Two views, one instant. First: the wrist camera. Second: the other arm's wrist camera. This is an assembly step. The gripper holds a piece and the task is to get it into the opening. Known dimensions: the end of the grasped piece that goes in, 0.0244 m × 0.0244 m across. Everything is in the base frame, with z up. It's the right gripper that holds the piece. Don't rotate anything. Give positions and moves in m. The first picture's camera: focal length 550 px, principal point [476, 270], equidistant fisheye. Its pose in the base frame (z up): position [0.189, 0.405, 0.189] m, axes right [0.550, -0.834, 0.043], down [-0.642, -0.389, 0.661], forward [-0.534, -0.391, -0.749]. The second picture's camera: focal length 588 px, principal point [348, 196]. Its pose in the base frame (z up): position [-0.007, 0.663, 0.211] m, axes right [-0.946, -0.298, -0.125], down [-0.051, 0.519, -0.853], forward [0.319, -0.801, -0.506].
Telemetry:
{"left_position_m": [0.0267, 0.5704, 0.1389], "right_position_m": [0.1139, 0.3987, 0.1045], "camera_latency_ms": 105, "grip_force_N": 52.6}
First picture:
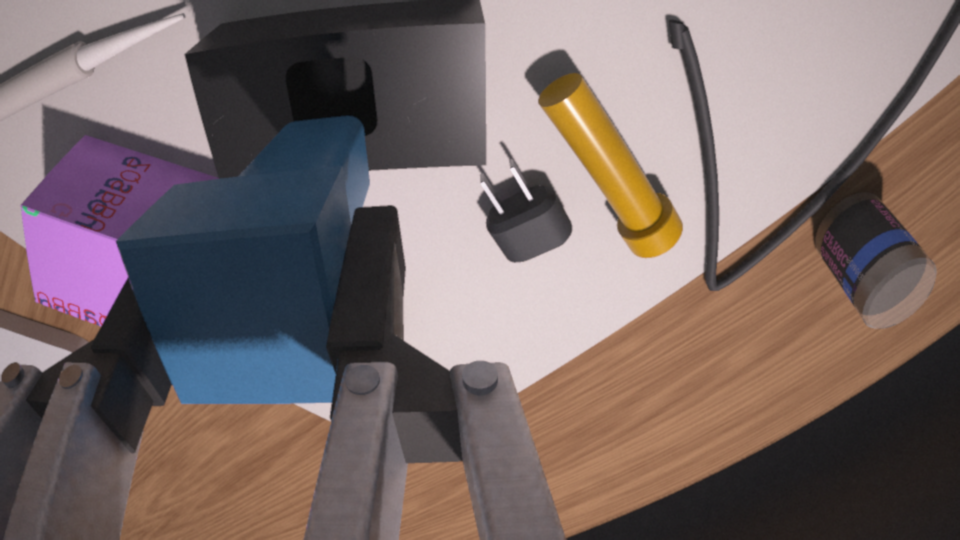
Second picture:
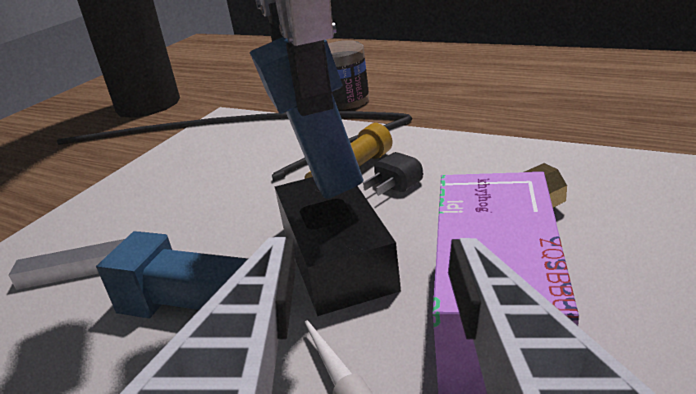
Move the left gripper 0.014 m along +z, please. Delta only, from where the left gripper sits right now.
[0.0000, 0.0000, 0.0140]

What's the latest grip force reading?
52.6 N

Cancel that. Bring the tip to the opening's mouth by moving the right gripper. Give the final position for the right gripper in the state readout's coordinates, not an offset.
[0.1230, 0.4047, 0.0865]
